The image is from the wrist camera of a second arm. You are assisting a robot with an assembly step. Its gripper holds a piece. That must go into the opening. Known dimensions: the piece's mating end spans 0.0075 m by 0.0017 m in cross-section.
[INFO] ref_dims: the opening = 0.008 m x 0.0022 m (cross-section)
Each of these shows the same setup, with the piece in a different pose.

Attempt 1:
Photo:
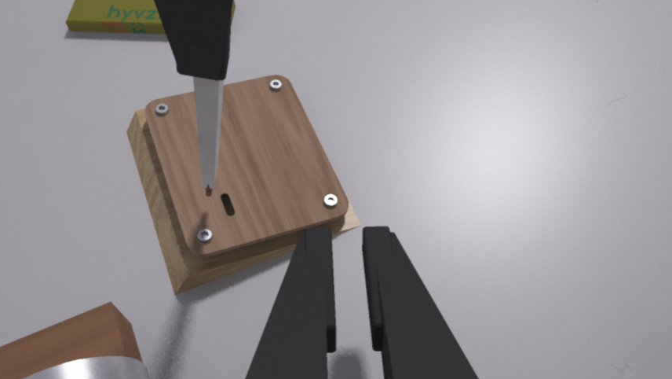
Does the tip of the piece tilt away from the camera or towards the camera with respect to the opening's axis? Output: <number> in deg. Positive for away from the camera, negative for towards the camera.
9
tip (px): (210, 185)
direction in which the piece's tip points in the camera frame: [-0.18, 0.40, 0.90]

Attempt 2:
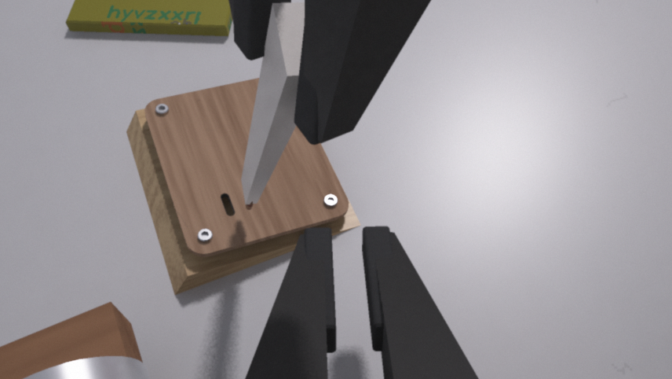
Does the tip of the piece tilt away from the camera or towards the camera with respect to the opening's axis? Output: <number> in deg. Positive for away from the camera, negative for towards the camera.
16
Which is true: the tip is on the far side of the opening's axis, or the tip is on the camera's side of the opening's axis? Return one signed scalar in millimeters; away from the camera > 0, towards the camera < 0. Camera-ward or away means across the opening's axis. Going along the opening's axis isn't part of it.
-3.6
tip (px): (247, 197)
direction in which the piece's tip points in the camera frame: [-0.23, 0.29, 0.93]

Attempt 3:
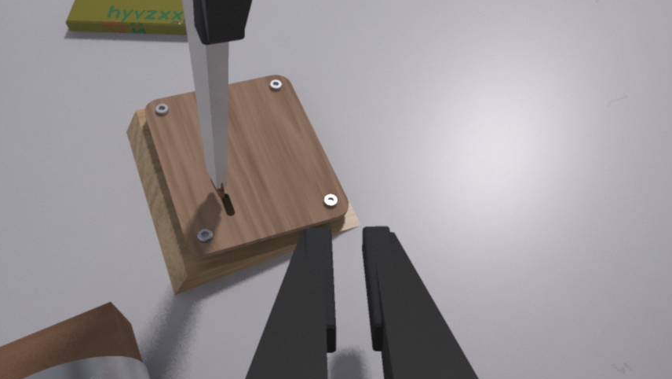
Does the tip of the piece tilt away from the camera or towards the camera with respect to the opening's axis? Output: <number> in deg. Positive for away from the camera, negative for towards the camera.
1
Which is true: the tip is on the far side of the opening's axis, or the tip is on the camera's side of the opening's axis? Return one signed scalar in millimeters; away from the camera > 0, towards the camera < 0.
3.5
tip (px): (217, 188)
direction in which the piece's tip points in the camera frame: [-0.12, 0.53, 0.84]
